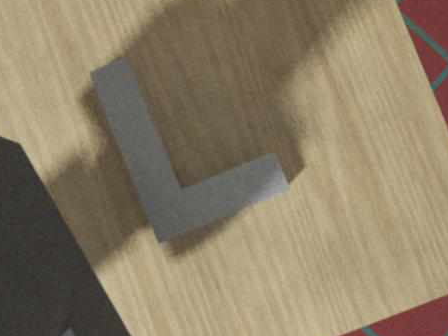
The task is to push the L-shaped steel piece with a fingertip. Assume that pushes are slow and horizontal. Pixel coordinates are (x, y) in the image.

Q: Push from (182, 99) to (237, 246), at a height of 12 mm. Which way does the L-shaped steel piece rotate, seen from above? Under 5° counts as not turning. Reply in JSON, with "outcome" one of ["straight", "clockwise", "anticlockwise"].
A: {"outcome": "clockwise"}
